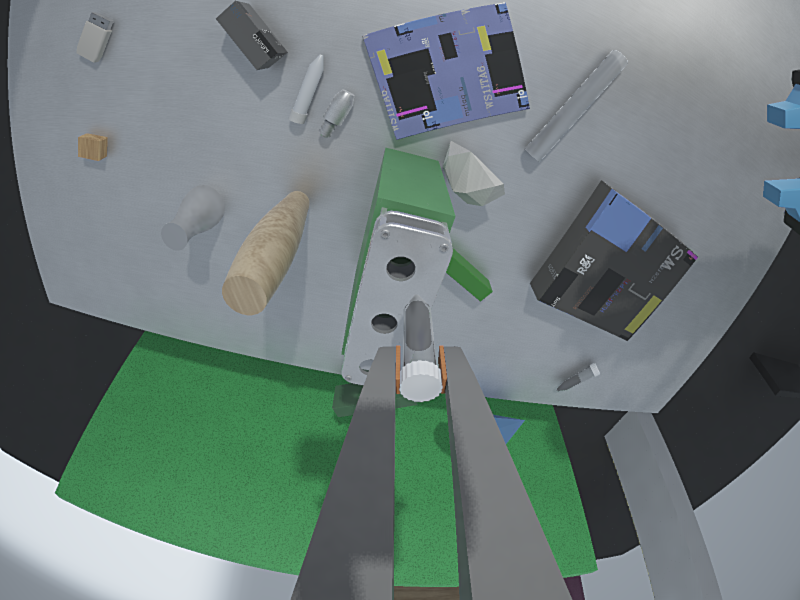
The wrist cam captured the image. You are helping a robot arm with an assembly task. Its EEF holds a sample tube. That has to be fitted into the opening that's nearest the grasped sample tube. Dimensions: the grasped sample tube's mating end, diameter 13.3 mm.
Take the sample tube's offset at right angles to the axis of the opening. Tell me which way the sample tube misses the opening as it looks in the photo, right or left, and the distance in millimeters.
Right, 8 millimeters
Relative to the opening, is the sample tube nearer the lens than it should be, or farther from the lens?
Farther
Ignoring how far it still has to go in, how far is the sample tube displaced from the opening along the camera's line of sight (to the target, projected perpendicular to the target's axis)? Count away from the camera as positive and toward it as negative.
+9 mm
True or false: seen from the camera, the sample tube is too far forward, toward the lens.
False
